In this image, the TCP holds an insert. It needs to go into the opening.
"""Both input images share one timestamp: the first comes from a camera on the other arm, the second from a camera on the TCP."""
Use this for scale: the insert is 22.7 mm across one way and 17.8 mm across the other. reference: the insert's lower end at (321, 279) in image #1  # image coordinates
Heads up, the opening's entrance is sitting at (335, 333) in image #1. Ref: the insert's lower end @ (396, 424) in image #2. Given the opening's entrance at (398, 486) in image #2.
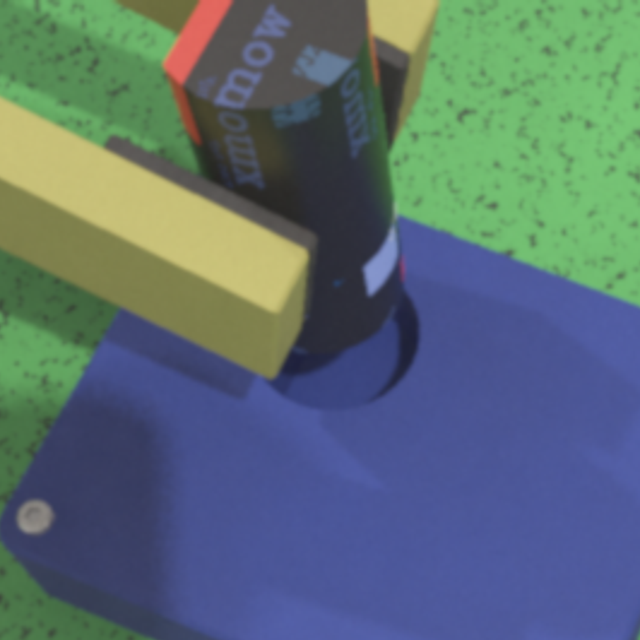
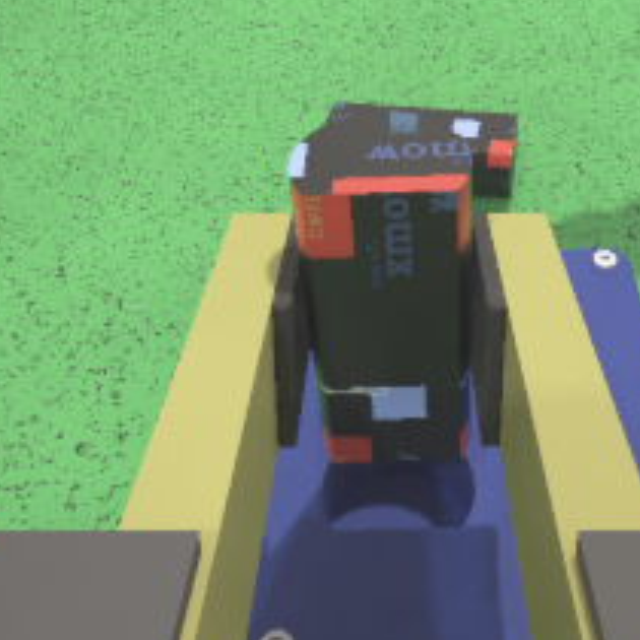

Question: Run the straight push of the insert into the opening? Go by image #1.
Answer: Yes. It's lined up and straight, so guide it straight in.
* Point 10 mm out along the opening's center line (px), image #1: (326, 296)
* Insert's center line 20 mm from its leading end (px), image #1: (300, 189)
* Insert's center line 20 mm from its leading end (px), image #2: (390, 331)
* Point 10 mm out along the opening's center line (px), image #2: (395, 446)
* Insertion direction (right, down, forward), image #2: [0.04, 0.84, 0.54]
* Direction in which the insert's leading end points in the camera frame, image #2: [0.04, 0.84, 0.54]
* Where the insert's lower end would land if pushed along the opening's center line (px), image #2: (400, 485)
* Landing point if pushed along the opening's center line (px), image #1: (334, 335)
